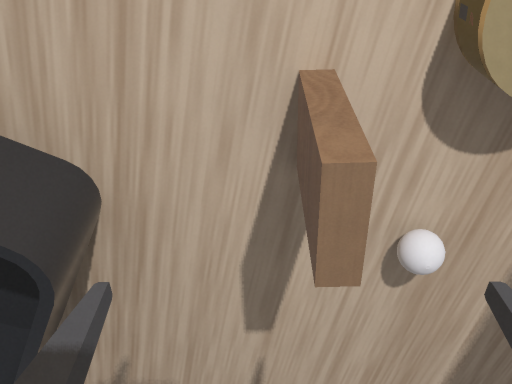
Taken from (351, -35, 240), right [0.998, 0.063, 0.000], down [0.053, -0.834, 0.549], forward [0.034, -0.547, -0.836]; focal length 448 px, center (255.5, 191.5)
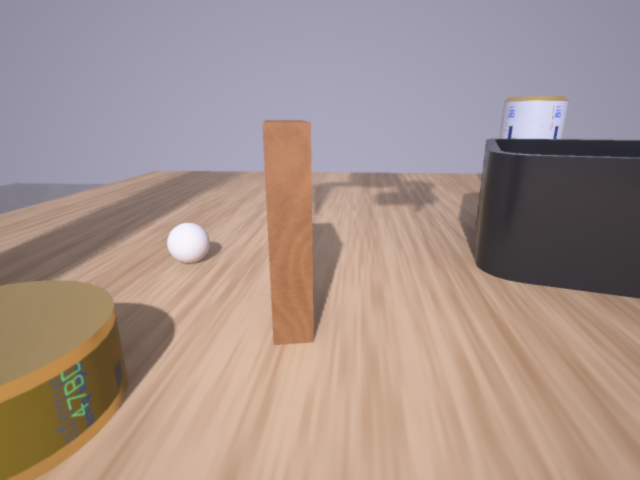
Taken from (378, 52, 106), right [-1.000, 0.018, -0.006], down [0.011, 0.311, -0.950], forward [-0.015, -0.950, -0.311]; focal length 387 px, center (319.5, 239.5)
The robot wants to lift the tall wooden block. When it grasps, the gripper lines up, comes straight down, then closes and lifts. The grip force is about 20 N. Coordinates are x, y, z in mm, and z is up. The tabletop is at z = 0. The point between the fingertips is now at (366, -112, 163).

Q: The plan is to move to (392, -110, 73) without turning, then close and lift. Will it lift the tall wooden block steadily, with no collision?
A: Yes.

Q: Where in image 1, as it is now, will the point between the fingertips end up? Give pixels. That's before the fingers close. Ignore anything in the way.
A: (346, 125)

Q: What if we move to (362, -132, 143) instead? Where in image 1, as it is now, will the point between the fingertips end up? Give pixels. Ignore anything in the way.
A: (273, 286)

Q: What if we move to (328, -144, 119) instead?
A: (173, 258)
